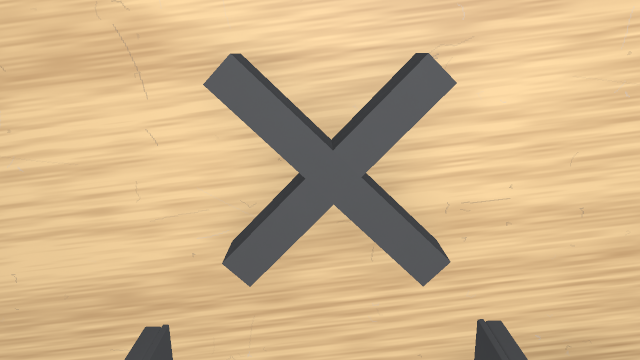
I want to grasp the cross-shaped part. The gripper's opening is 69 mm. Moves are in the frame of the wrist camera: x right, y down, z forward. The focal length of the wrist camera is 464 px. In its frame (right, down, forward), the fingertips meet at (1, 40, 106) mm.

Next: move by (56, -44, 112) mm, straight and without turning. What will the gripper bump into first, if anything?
Nothing

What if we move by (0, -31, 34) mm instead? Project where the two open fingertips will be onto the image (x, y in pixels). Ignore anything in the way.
(208, 210) and (436, 206)
